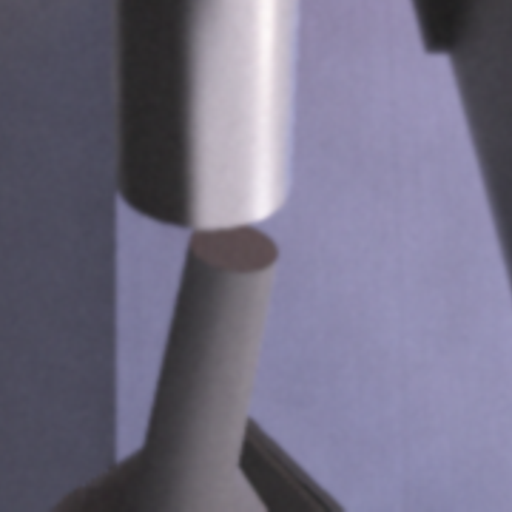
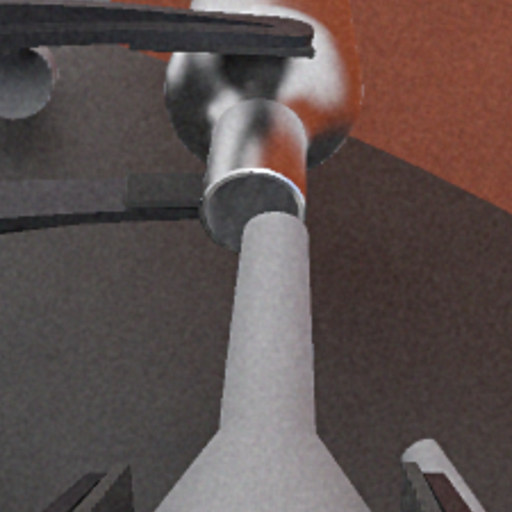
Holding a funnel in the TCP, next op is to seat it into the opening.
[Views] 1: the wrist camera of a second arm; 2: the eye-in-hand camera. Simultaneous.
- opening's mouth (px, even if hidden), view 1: x=203, y=185
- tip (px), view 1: x=234, y=246
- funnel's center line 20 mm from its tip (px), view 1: x=207, y=372
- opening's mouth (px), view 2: x=252, y=214
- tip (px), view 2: x=275, y=235
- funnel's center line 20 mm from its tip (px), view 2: x=271, y=331
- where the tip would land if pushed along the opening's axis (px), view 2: x=276, y=201
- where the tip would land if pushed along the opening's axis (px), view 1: x=235, y=169
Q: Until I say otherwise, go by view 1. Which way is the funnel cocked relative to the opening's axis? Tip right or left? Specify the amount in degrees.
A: 9° right
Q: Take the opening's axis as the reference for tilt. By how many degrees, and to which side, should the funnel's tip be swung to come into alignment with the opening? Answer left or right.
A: 9 degrees, left
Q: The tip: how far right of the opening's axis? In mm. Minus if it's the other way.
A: 3.4
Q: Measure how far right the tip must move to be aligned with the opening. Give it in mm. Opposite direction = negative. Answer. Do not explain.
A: -3.4
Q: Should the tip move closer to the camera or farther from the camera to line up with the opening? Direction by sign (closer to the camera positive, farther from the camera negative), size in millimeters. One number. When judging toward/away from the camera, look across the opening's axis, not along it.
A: 3.6
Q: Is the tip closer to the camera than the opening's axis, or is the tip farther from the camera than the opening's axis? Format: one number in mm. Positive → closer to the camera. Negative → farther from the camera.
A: -3.6
